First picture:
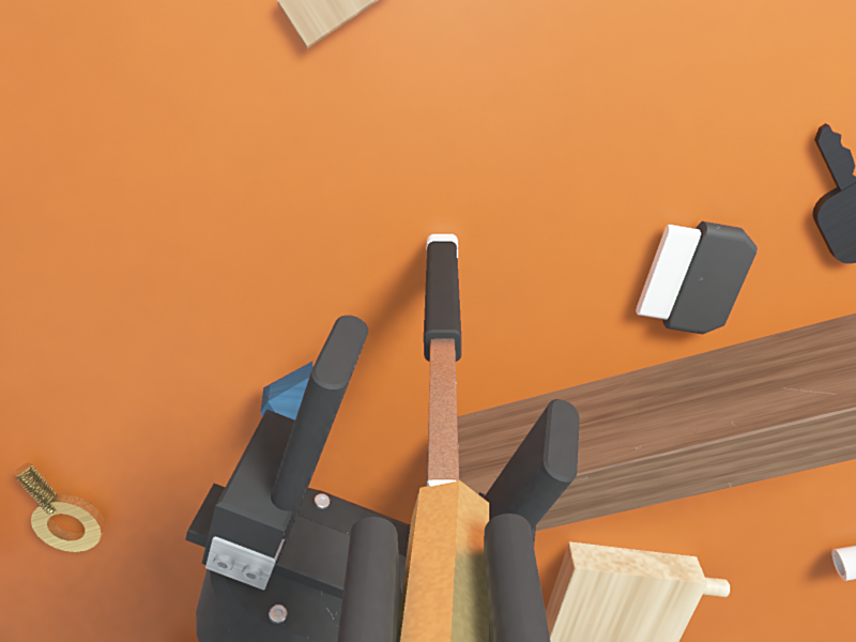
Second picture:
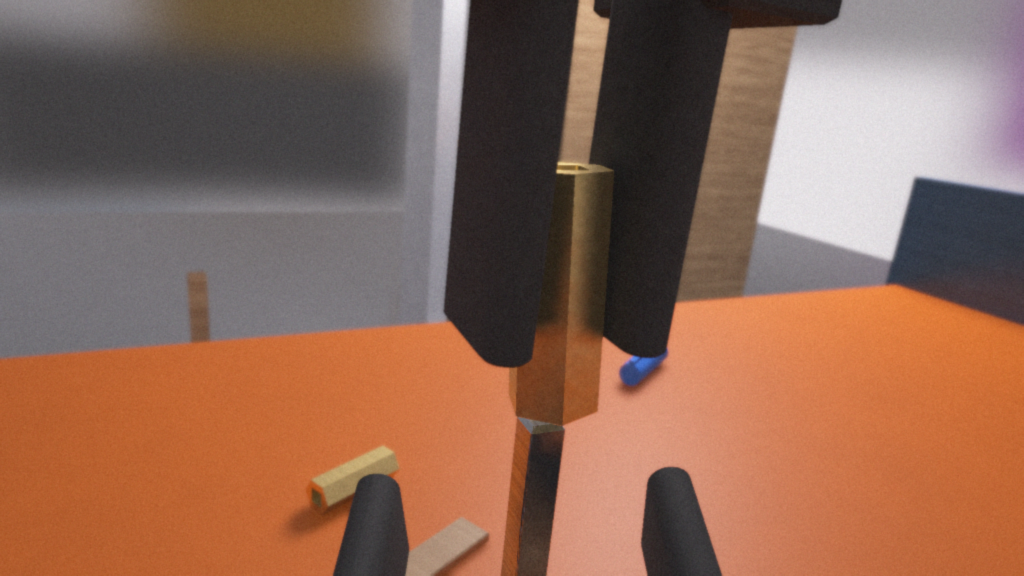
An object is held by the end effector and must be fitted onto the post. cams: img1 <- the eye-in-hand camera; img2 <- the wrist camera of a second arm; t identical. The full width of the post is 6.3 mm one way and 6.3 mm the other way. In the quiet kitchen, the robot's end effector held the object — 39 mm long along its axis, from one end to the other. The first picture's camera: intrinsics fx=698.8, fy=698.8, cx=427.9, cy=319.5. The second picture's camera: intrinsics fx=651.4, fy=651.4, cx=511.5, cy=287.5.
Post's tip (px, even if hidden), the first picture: (443, 496)
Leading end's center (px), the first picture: (449, 509)
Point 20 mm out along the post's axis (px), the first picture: (443, 579)
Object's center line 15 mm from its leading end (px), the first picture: (445, 570)
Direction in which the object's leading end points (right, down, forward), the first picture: [0.08, -0.46, 0.89]
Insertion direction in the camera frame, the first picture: [0.02, -0.49, 0.87]
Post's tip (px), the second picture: (541, 417)
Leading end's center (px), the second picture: (551, 404)
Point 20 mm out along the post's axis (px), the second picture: (554, 304)
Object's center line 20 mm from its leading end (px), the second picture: (557, 288)
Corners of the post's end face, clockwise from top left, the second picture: (520, 412), (548, 408), (562, 423), (533, 427)
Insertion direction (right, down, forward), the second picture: [-0.09, 0.95, 0.29]
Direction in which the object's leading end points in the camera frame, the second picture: [-0.02, 0.96, 0.29]
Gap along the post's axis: 2.7 mm
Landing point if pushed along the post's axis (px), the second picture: (550, 419)
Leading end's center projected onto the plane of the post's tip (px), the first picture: (449, 499)
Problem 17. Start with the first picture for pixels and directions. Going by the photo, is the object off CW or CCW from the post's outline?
It's off 14° CW.
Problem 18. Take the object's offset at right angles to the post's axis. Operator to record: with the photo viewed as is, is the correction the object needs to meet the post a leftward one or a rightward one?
Leftward
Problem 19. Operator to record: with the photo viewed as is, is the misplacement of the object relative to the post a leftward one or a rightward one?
Rightward
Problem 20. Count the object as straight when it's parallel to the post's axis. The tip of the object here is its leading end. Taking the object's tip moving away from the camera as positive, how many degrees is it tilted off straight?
2°
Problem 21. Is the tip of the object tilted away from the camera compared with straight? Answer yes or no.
yes
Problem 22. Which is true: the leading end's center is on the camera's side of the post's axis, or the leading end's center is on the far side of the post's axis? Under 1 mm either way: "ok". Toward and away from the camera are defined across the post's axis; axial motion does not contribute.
ok
